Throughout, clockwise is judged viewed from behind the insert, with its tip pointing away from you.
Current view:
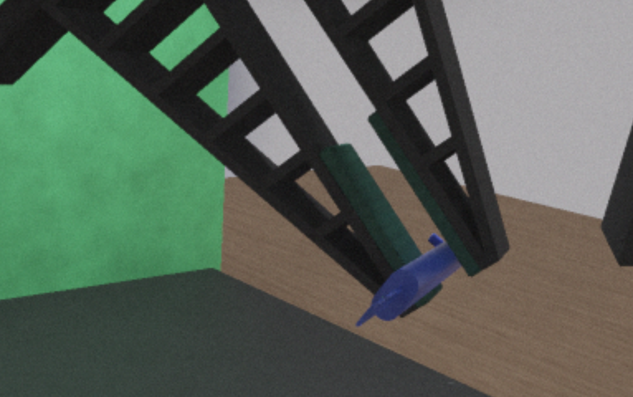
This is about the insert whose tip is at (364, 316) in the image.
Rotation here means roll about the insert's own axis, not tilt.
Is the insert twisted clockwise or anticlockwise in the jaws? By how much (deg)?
18° clockwise

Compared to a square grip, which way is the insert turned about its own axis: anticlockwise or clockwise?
Clockwise
